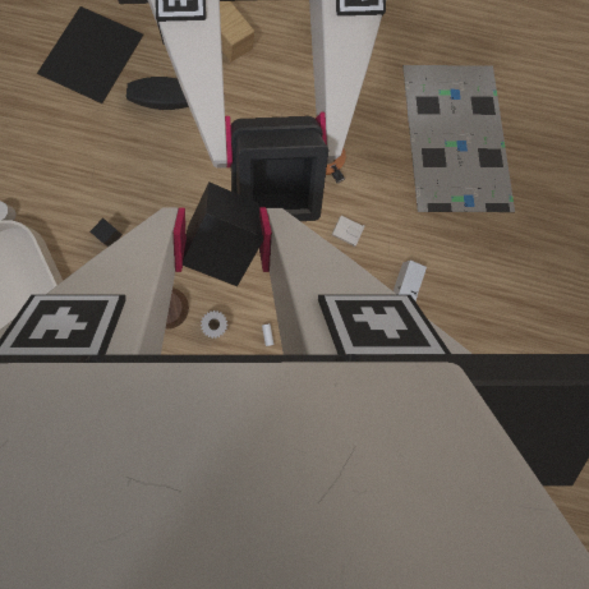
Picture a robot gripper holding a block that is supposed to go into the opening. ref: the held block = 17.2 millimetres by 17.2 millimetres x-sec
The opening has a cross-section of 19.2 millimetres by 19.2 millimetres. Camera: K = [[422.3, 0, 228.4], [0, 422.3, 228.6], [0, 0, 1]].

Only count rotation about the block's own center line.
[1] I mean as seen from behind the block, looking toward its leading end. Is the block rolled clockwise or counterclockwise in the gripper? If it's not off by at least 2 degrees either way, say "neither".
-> Clockwise

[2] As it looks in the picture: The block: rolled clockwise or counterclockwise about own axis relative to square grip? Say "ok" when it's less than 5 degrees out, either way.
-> Clockwise
